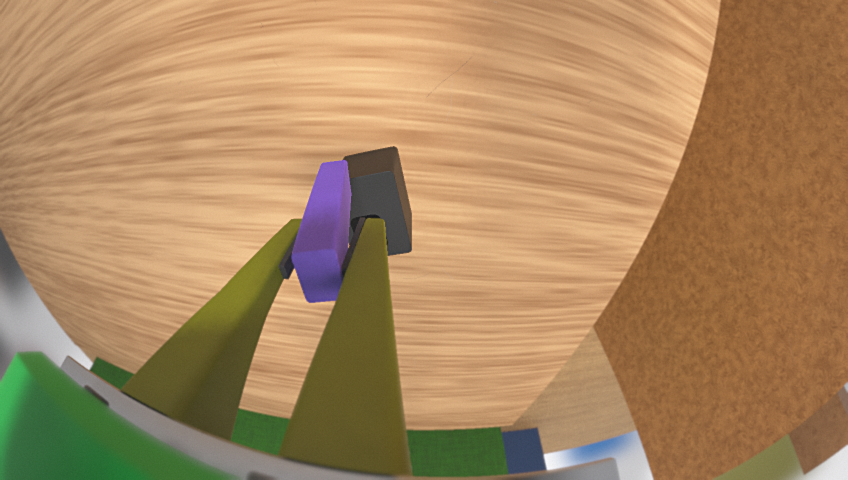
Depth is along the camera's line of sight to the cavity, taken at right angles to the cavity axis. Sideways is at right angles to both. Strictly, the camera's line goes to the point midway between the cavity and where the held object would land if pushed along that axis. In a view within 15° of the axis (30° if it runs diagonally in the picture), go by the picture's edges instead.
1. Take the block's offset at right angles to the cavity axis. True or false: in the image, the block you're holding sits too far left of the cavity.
True

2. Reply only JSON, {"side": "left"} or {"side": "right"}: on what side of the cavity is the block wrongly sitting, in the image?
{"side": "left"}

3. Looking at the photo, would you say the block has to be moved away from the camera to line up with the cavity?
Yes

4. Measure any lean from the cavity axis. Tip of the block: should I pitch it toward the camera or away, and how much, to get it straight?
Toward, 4.5°

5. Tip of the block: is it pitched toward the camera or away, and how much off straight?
Away, 4.5°

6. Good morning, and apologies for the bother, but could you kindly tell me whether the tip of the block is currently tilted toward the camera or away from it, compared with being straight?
Away

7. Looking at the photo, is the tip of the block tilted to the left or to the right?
To the left.

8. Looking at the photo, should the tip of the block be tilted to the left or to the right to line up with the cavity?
To the right.

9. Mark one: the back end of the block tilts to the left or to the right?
right

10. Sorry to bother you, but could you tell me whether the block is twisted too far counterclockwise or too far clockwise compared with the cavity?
Clockwise

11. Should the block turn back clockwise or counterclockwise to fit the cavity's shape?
counterclockwise
